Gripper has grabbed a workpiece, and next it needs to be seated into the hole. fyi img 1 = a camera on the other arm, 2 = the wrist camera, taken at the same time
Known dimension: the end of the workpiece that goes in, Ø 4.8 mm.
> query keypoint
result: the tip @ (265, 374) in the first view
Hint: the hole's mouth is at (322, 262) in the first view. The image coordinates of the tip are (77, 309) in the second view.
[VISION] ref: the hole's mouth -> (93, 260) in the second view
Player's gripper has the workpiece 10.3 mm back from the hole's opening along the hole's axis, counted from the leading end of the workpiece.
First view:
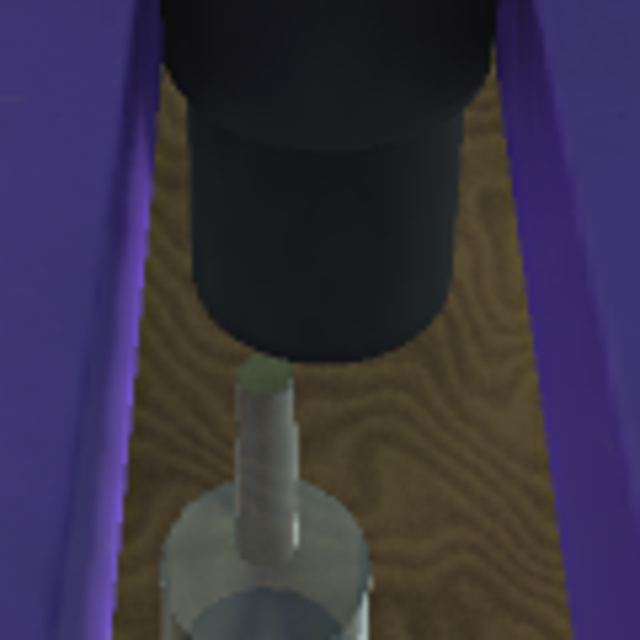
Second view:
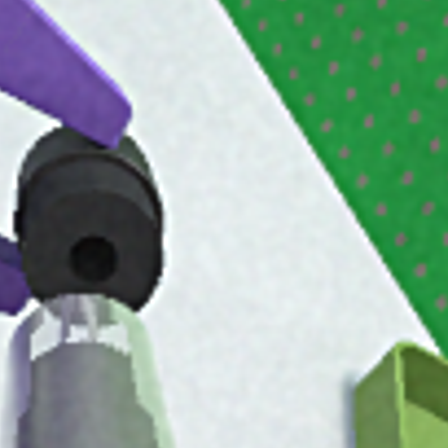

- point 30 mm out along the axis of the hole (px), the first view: (315, 554)
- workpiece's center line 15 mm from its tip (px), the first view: (265, 517)
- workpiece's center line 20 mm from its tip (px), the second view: (81, 366)
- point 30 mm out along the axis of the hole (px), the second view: (101, 336)
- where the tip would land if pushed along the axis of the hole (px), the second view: (75, 285)
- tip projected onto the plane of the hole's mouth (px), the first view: (265, 266)

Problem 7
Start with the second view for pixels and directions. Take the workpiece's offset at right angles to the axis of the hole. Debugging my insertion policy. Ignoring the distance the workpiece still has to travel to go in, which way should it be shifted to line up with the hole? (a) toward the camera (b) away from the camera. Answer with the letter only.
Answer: a

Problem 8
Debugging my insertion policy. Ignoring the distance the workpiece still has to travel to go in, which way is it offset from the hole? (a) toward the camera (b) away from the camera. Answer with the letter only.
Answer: b

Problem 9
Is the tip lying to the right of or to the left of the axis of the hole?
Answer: left

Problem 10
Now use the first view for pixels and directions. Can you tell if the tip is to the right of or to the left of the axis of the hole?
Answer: left

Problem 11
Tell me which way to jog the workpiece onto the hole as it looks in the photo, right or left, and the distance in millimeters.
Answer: Right, 3.8 millimeters
